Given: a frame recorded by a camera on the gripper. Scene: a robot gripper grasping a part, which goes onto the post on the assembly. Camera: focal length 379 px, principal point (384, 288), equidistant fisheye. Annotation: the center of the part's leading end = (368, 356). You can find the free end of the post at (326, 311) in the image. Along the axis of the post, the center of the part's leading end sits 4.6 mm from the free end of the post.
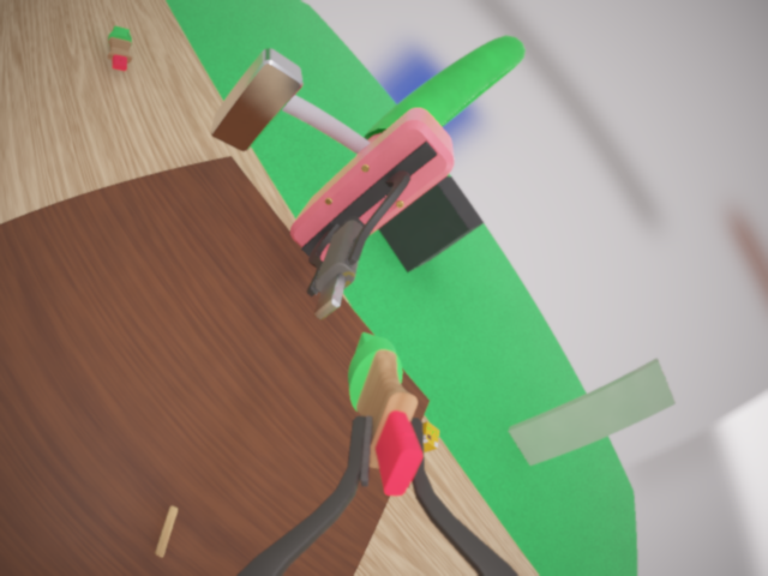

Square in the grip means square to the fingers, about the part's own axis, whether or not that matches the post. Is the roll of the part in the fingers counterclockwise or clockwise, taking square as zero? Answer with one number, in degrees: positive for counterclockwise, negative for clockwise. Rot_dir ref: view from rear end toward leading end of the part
-18.1
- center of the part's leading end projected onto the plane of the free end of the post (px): (368, 349)
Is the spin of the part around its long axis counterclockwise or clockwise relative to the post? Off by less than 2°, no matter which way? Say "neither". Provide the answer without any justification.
counterclockwise
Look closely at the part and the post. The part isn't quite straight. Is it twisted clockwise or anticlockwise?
anticlockwise
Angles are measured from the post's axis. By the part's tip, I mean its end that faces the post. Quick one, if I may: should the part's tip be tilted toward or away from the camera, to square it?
Toward
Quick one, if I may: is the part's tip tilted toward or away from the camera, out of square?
Away
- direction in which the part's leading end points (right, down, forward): [-0.15, -0.21, 0.97]
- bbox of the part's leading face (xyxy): [348, 331, 388, 379]
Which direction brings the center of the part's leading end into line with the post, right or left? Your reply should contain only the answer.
left
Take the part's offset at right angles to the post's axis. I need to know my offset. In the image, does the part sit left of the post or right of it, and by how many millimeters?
Right of it, 20 mm
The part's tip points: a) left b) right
a
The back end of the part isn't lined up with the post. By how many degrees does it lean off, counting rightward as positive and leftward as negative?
+6.5°
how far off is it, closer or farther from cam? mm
farther, 15 mm
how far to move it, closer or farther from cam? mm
closer, 15 mm
